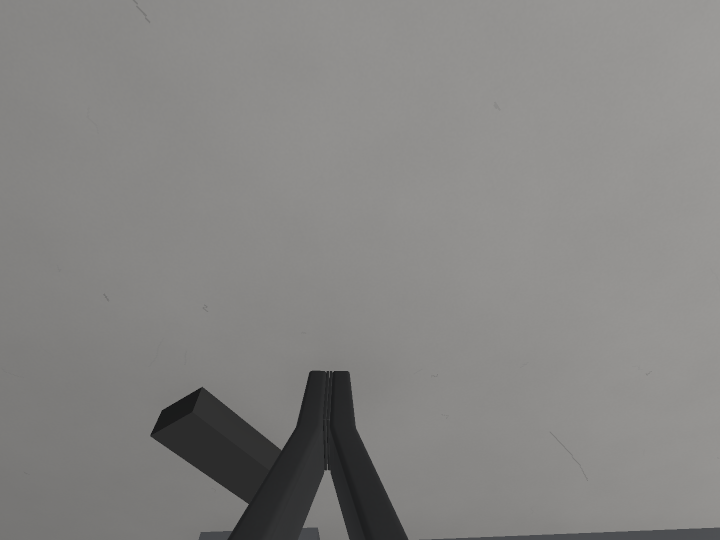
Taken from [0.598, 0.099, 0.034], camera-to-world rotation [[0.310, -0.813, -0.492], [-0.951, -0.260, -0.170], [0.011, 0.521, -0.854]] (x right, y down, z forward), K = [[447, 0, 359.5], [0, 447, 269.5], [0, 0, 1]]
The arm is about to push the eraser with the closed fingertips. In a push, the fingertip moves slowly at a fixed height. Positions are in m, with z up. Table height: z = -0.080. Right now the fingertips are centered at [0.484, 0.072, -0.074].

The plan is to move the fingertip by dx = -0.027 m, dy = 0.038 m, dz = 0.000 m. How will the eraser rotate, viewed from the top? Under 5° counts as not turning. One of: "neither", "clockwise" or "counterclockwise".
counterclockwise
